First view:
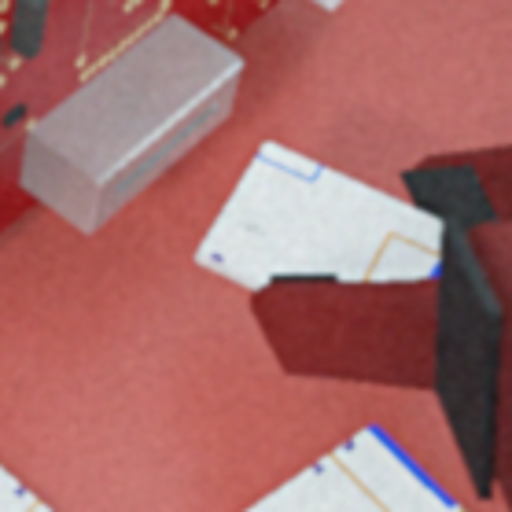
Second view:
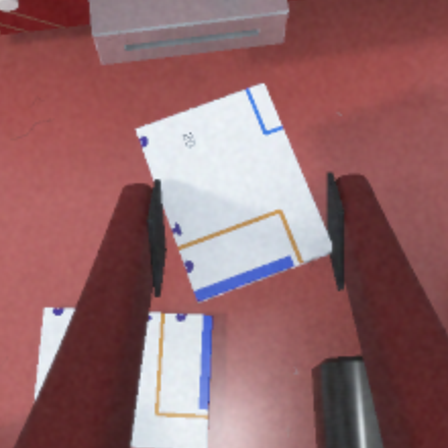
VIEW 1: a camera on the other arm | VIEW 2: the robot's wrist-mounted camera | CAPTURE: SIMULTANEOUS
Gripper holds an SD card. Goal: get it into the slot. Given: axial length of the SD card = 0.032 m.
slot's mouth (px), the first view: (167, 147)
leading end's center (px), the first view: (231, 200)
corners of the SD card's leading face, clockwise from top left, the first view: (266, 142), (264, 150), (196, 260), (198, 252)
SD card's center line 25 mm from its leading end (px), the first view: (388, 273)
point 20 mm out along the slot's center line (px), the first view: (274, 222)
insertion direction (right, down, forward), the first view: [-0.73, -0.55, 0.41]
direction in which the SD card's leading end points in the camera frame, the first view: [-0.86, -0.42, 0.29]
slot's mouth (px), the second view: (191, 40)
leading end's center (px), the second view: (200, 107)
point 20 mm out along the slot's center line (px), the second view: (205, 144)
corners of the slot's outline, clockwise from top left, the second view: (123, 45), (259, 29), (258, 35), (125, 51)
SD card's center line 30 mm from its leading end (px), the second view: (261, 265)
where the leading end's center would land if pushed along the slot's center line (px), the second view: (191, 43)
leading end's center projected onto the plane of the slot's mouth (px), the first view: (166, 153)
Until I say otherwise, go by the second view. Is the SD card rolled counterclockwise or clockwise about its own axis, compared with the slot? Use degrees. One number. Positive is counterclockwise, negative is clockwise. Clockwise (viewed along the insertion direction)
2.3
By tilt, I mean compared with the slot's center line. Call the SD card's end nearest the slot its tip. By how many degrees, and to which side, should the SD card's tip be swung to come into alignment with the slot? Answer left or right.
13.0 degrees, right
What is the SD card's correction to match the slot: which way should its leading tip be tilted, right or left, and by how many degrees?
Right, 13.0 degrees
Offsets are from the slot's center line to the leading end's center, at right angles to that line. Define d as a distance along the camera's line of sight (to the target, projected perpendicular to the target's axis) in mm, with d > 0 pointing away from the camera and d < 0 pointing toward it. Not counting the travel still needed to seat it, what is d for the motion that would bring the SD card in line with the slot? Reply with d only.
-1.4
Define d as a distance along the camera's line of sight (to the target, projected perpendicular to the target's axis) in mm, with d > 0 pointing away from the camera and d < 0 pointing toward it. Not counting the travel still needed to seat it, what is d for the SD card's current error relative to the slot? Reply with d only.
1.4
